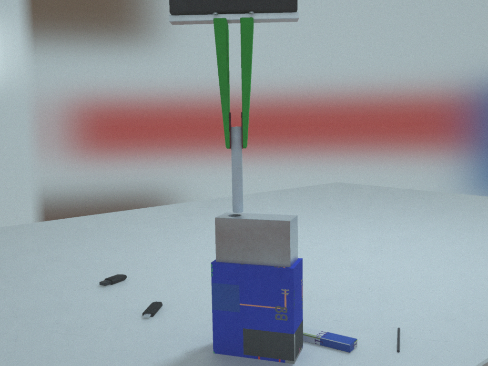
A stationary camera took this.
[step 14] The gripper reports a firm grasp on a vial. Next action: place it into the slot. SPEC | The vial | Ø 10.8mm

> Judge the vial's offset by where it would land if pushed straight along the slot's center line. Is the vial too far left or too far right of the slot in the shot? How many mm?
Right, 3.6 mm

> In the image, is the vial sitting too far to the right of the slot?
Yes

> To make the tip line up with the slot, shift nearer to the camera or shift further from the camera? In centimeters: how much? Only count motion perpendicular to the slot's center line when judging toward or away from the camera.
Unclear from this view: somewhere between 1.10 cm nearer and 1.30 cm further. I'd look again from closer, or from another side.

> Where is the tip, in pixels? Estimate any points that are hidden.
(237, 212)

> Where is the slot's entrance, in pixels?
(234, 215)

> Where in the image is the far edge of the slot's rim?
(234, 214)

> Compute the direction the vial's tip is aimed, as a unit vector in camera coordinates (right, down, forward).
[0.02, 0.99, 0.11]

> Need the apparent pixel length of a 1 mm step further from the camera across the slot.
0.2

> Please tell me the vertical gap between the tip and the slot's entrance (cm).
0.24

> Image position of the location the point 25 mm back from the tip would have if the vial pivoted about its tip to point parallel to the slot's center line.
(237, 187)

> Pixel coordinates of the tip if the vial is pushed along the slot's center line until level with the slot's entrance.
(237, 214)
